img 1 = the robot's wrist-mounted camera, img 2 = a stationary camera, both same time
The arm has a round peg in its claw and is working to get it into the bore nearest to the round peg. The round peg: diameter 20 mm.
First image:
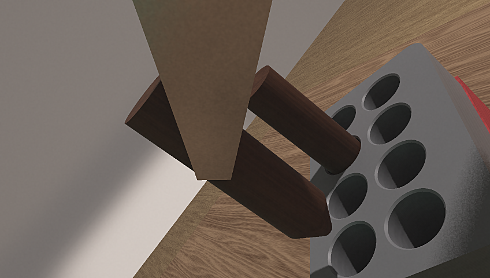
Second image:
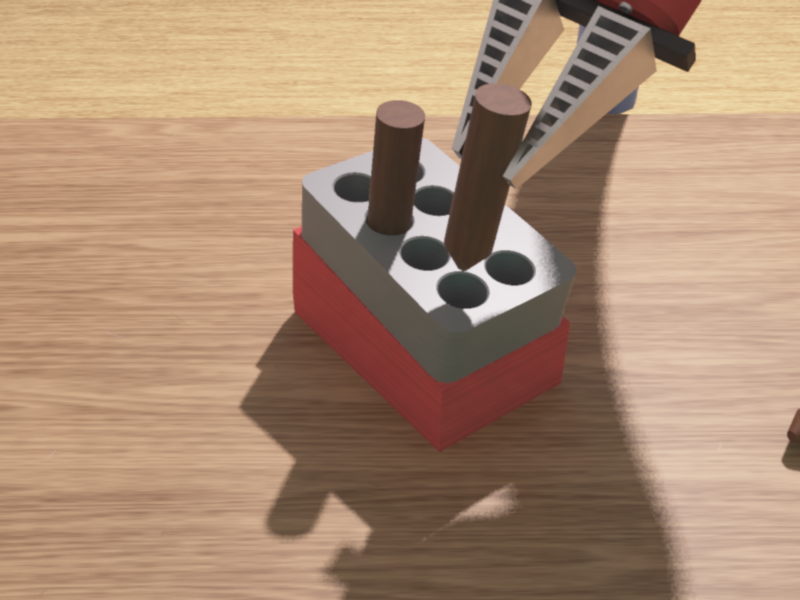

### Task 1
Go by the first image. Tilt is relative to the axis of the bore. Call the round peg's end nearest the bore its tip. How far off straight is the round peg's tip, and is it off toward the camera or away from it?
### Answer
2°, away from the camera
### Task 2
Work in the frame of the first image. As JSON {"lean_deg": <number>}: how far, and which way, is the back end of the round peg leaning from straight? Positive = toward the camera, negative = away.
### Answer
{"lean_deg": 2}
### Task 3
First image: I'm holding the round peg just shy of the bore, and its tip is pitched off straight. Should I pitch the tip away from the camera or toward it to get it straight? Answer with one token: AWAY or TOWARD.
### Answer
TOWARD
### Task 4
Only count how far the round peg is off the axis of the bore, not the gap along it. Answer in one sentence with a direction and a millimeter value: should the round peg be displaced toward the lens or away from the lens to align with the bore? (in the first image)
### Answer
It should be displaced 1.8 mm toward the lens.
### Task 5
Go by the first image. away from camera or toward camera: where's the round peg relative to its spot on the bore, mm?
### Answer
away from camera, 1.8 mm
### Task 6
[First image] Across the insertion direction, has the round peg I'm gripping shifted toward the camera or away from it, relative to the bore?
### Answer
It has shifted away from the camera.
